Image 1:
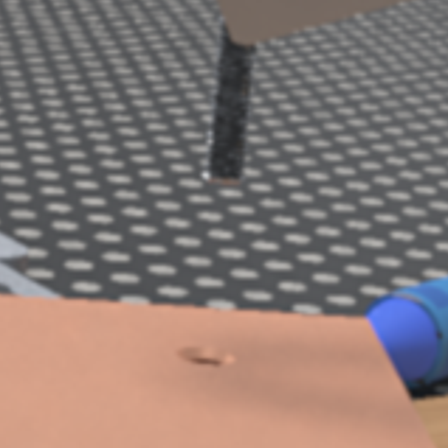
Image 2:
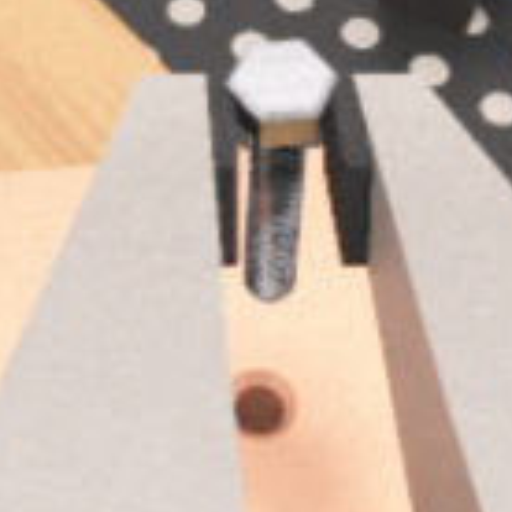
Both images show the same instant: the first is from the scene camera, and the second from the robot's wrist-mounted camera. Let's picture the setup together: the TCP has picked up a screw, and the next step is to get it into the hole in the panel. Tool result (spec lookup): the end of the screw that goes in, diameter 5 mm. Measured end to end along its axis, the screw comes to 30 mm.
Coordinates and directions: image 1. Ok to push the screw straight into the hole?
Yes. It's lined up and straight, so guide it straight in.
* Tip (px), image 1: (223, 179)
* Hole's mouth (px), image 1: (206, 355)
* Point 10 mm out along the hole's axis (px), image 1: (214, 276)
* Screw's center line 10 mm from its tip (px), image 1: (231, 97)
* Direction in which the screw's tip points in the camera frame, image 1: [-0.10, 0.97, 0.20]
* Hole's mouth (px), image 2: (259, 403)
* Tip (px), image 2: (268, 281)
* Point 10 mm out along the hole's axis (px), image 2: (263, 350)
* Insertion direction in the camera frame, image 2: [0.00, 0.73, 0.69]
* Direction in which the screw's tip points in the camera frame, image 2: [0.01, 0.72, 0.69]
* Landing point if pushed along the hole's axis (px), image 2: (259, 403)
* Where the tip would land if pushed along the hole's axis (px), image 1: (206, 355)
